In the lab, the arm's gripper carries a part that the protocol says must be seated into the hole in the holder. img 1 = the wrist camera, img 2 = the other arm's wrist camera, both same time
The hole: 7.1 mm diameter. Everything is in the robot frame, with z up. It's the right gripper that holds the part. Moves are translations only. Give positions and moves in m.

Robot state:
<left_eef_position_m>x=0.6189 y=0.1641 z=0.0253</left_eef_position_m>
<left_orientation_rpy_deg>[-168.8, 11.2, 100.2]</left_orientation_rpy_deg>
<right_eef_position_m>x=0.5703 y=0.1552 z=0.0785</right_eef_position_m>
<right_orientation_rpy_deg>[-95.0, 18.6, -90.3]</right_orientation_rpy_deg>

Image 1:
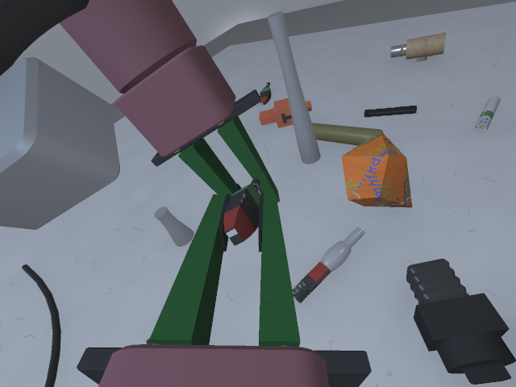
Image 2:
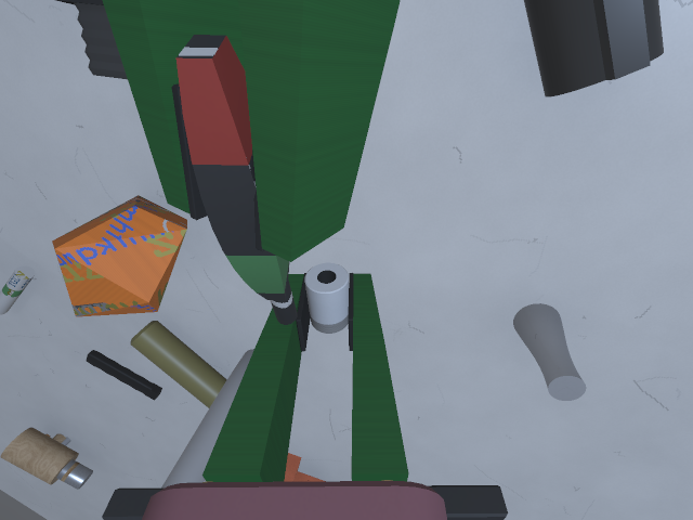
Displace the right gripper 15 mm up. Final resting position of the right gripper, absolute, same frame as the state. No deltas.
x=0.5703 y=0.1552 z=0.0935
